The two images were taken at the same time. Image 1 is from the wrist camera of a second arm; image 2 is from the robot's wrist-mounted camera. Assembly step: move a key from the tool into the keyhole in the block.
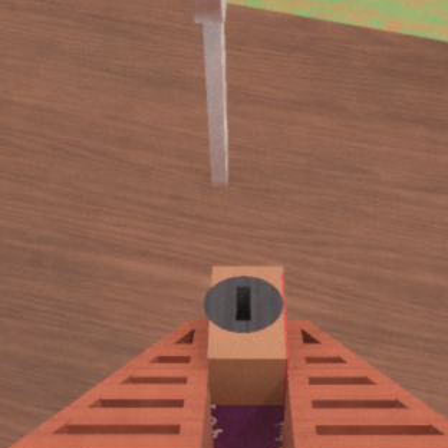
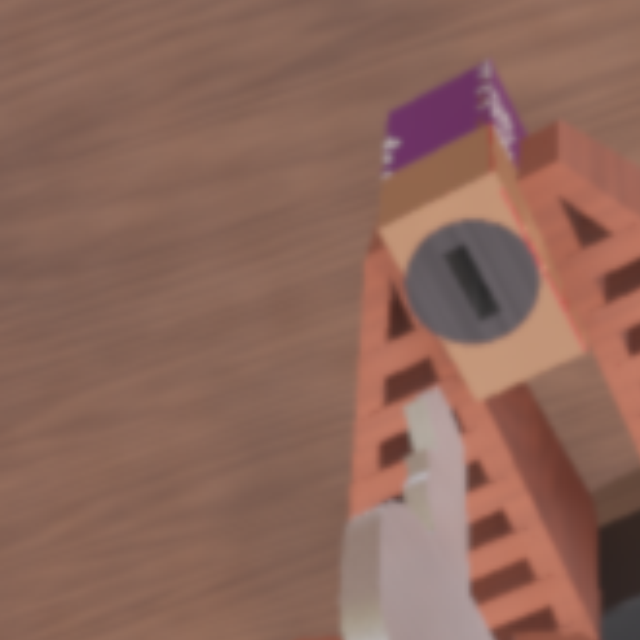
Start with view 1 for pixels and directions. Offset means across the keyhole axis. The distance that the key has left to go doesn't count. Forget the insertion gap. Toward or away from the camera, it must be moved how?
Toward the camera
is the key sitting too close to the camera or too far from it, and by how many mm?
too far from the camera, 1.8 mm
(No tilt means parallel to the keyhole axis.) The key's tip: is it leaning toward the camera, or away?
away
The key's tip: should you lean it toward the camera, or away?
toward
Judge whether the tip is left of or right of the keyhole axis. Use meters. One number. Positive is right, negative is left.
-0.0032
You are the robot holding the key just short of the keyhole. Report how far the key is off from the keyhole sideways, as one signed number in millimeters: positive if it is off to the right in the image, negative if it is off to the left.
-3.2 mm
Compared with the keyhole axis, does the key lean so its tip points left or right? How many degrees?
0°
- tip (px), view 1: (220, 181)
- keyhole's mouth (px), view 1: (243, 303)
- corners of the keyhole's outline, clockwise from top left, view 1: (236, 286), (250, 286), (250, 321), (235, 321)
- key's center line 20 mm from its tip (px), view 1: (215, 50)
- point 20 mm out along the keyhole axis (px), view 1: (242, 210)
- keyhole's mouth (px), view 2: (472, 283)
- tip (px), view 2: (433, 402)
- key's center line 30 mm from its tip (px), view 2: (437, 610)
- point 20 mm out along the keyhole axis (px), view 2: (473, 380)
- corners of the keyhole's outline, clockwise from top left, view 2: (441, 254), (464, 243), (502, 311), (479, 322)
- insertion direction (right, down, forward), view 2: [0.03, -0.62, 0.79]
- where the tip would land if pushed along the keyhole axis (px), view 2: (436, 283)
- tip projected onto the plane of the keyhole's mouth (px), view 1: (224, 296)
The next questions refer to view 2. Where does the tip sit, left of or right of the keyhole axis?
left
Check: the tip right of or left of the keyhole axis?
left
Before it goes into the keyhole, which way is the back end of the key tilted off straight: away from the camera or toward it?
The back end is tilted 2° away from the camera.
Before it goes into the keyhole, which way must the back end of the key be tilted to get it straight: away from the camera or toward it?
The back end must be tilted 2° toward the camera.
